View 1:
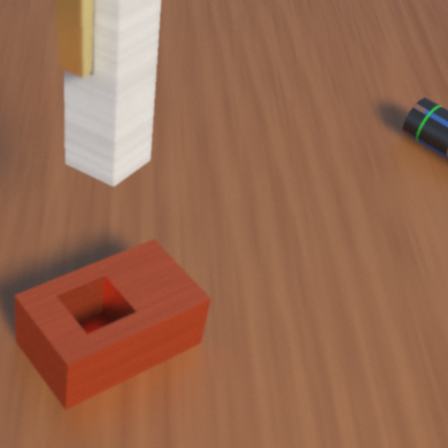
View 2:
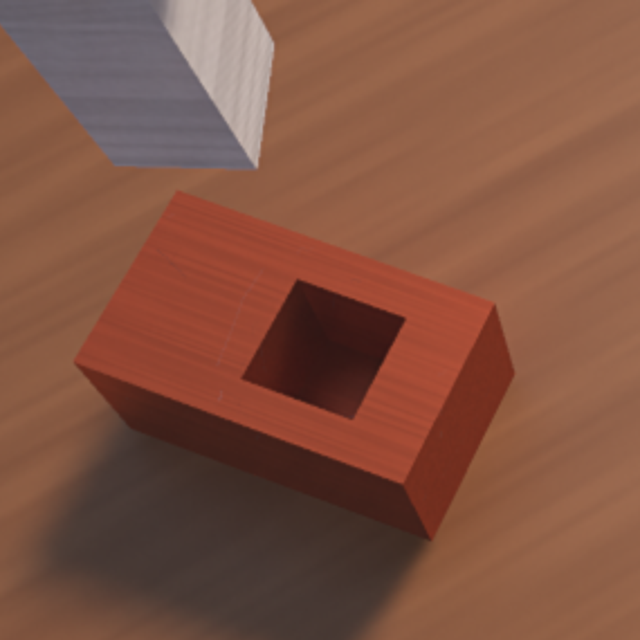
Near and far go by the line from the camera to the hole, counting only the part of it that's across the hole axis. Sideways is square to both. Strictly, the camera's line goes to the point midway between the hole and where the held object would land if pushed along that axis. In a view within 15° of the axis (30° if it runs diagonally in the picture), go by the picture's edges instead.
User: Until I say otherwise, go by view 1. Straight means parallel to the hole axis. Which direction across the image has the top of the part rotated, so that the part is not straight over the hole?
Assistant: Left
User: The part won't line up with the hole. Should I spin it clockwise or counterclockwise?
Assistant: Spin it 19° clockwise.
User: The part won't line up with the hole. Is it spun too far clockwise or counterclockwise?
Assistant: It's spun 19° too far counterclockwise.
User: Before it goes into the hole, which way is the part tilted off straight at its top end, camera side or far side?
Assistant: Far side
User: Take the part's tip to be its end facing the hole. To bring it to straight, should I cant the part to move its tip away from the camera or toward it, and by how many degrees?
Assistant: Tip away from the camera, 4°
